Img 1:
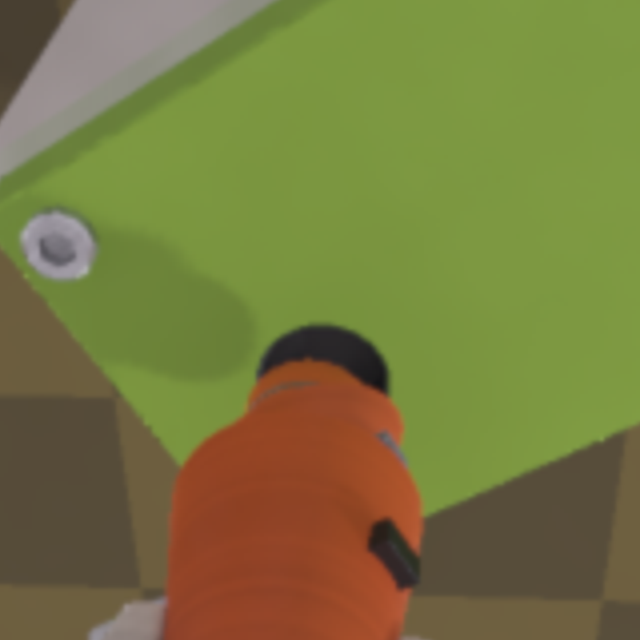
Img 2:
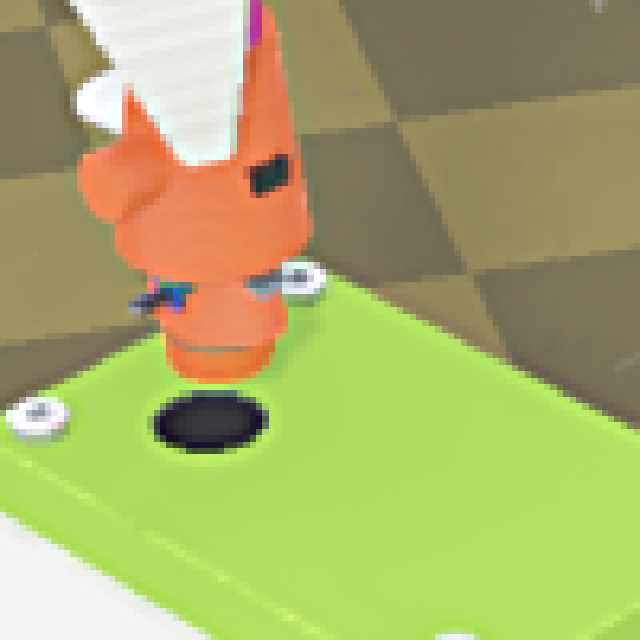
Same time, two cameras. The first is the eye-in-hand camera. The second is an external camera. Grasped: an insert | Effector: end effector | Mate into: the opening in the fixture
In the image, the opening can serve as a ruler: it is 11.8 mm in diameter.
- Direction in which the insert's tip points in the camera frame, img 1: [0.09, -0.65, 0.76]
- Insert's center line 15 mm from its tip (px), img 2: (212, 235)
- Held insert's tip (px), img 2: (220, 356)
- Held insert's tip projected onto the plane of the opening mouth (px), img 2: (223, 416)
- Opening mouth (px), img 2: (210, 421)
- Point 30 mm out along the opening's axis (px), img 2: (195, 178)
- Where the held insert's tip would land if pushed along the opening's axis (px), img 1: (316, 368)

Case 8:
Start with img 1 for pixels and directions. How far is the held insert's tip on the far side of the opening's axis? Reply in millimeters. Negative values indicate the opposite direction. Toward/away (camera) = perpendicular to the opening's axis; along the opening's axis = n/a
-1.5
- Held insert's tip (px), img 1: (310, 413)
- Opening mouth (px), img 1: (323, 383)

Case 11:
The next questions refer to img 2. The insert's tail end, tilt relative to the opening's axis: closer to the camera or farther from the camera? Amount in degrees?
0.0 deg

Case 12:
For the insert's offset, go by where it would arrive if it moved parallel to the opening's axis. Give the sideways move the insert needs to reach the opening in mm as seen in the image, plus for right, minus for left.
-1.5 mm

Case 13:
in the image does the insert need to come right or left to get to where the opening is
left

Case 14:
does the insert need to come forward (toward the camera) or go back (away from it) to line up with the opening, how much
forward, 0.9 mm
